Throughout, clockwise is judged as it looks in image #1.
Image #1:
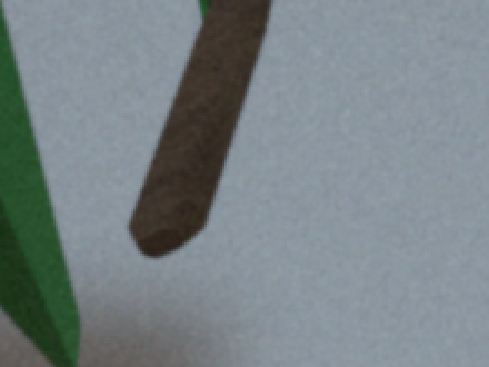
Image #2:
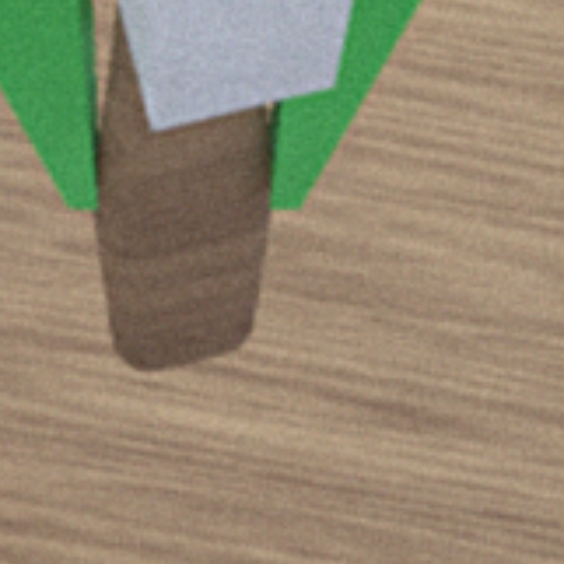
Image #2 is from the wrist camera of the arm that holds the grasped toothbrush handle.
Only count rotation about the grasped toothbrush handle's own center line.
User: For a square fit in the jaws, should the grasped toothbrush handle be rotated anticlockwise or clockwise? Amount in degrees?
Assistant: 15° anticlockwise
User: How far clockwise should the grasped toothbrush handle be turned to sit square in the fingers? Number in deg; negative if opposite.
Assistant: -15
